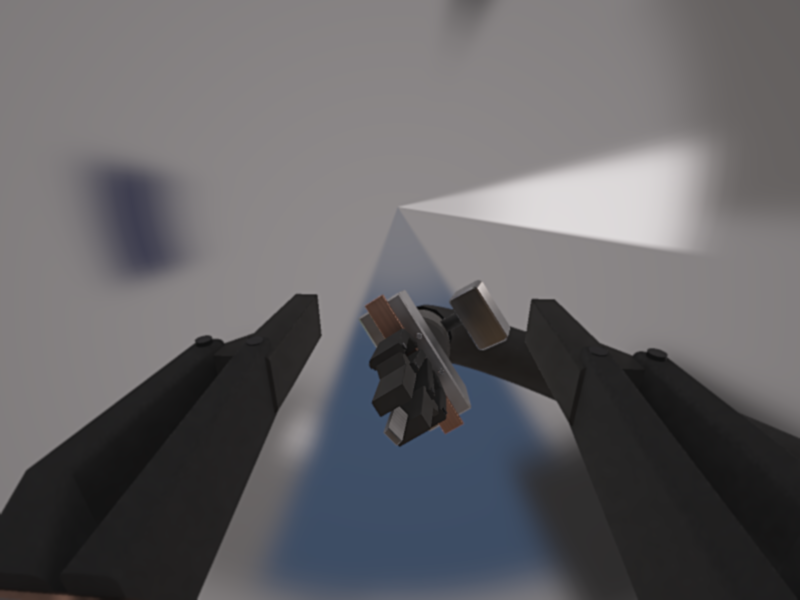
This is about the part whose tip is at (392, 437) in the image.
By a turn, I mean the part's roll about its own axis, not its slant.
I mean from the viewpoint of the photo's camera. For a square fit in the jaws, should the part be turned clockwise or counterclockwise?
Clockwise

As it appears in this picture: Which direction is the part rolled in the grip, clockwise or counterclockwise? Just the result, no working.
Counterclockwise

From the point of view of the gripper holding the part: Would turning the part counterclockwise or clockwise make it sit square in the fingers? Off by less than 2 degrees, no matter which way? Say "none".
Counterclockwise

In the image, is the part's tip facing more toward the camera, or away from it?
Toward

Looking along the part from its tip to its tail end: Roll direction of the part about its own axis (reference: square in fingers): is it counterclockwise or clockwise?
Counterclockwise
